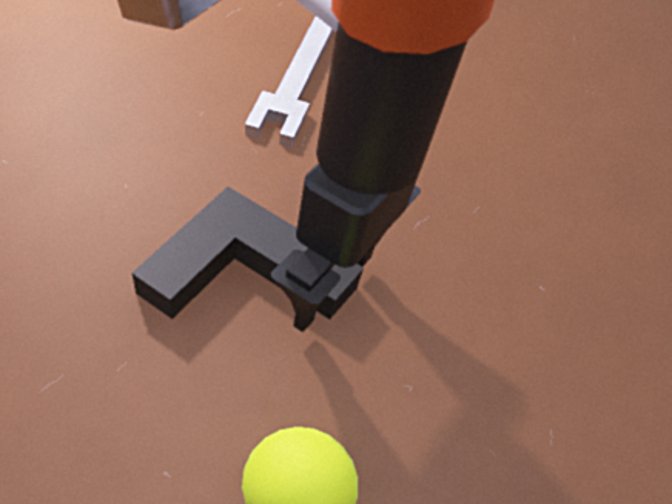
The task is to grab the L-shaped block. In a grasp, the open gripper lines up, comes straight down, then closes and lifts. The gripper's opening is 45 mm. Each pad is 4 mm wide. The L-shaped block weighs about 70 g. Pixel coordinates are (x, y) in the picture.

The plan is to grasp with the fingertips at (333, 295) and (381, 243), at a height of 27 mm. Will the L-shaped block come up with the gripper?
No
